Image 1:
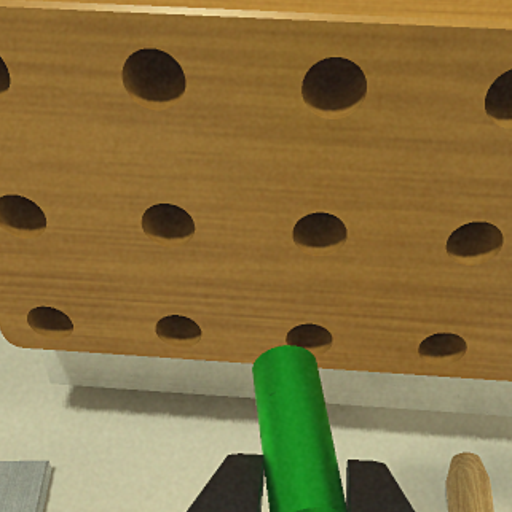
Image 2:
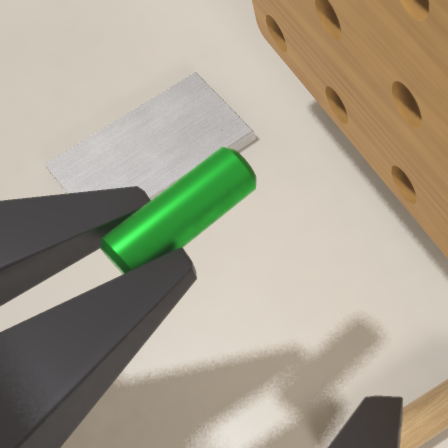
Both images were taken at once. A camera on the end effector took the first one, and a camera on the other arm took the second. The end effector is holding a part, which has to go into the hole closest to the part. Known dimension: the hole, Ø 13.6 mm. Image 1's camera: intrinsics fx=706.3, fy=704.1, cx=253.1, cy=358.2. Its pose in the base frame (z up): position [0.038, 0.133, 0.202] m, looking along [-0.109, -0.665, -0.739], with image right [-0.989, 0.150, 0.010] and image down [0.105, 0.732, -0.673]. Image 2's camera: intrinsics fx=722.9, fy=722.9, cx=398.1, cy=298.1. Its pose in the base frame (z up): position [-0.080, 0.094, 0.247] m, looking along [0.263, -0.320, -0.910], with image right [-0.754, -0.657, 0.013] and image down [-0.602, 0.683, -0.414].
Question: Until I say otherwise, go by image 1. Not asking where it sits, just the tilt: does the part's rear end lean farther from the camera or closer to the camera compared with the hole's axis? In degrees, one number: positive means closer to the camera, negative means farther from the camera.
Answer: -0.6

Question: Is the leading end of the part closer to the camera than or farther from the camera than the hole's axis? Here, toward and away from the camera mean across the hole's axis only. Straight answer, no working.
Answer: closer

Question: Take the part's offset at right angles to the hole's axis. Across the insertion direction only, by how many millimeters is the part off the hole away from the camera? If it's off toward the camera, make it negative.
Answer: -2.6 mm

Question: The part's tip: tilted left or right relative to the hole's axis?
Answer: left

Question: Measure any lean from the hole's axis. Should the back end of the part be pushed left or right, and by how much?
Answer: Left, 10.1°

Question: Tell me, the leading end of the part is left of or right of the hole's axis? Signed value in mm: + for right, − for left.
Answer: -6.5

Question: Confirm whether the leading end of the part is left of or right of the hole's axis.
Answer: left

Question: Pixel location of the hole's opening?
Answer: (319, 234)

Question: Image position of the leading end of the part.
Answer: (283, 361)

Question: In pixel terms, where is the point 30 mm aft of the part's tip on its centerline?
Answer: (304, 489)

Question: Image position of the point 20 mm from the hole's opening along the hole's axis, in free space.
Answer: (317, 288)

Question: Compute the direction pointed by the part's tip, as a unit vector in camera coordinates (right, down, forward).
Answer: [-0.09, -0.74, 0.66]

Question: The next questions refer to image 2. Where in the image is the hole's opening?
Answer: (406, 105)

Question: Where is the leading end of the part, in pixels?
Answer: (243, 164)

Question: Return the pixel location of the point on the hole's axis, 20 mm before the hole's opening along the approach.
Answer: (343, 140)

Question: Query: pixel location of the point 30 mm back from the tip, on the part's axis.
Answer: (146, 240)

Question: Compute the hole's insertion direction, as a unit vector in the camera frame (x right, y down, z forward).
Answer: [0.81, -0.52, 0.25]

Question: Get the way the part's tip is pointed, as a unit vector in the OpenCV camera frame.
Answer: [0.70, -0.65, 0.30]

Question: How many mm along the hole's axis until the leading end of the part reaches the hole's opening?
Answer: 45.4 mm

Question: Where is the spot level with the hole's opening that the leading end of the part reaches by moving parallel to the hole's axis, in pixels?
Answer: (392, 82)

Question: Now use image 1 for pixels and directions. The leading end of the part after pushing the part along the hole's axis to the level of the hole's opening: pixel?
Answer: (293, 225)
